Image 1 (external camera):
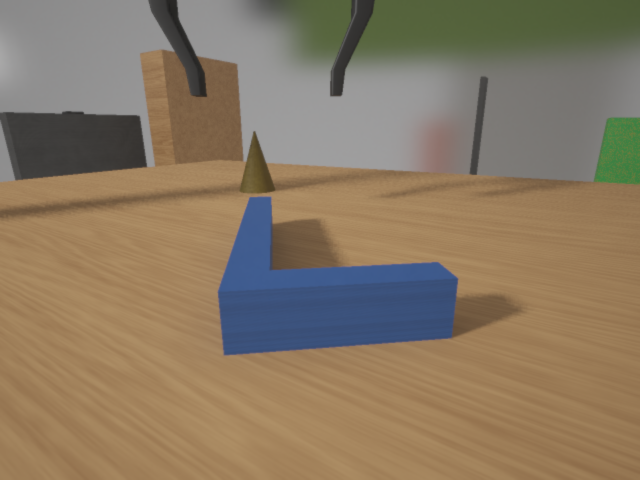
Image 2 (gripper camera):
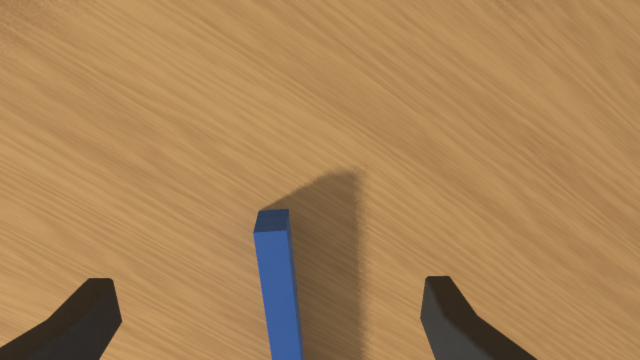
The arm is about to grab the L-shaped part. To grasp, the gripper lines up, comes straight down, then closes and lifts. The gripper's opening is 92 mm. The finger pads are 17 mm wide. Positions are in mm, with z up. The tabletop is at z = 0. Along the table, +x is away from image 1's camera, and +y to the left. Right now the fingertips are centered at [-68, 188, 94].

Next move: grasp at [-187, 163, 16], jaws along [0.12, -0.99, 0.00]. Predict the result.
It's held firmly, and lifts cleanly.
